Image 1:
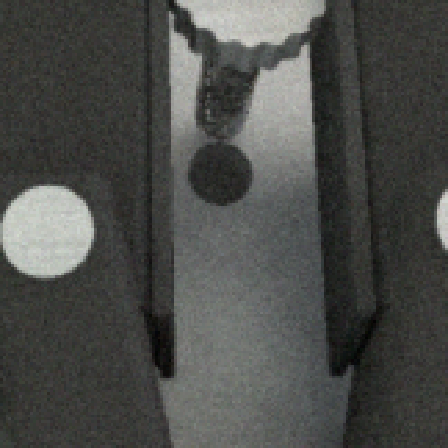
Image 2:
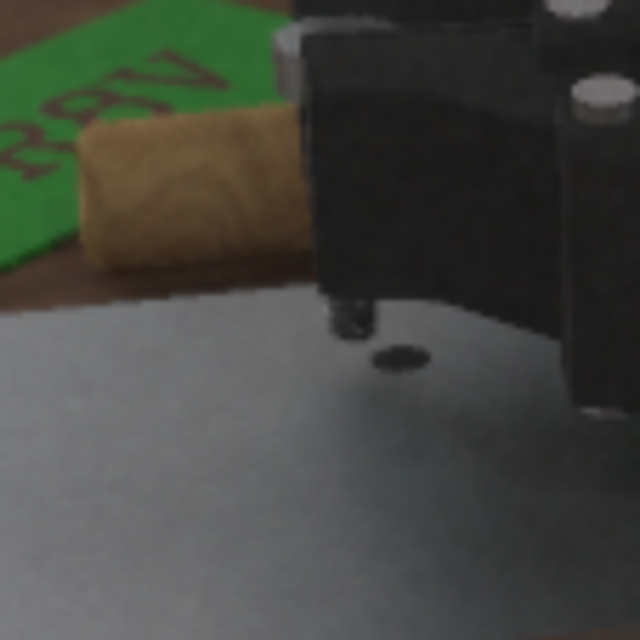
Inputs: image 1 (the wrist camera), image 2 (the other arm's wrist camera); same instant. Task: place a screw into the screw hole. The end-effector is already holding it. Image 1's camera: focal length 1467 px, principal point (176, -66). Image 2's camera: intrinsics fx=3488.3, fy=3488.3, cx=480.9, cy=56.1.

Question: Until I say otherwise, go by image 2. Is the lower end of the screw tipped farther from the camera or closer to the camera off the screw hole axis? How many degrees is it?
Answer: 0°
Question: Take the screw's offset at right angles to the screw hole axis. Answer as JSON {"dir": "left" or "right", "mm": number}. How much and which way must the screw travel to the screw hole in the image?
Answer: {"dir": "right", "mm": 3.6}
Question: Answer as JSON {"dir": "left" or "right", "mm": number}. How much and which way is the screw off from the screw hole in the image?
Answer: {"dir": "left", "mm": 3.6}
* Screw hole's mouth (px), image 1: (220, 173)
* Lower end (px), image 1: (219, 114)
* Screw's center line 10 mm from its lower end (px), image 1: (231, 62)
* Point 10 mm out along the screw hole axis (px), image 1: (233, 127)
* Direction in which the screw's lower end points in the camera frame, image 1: [-0.05, 0.45, 0.89]
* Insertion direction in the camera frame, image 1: [-0.06, 0.45, 0.89]
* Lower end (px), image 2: (352, 333)
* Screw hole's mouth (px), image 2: (400, 359)
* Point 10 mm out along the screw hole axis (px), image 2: (394, 239)
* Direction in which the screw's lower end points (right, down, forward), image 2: [0.03, 0.93, 0.35]
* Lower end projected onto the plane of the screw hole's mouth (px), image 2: (354, 363)
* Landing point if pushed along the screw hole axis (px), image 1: (217, 126)
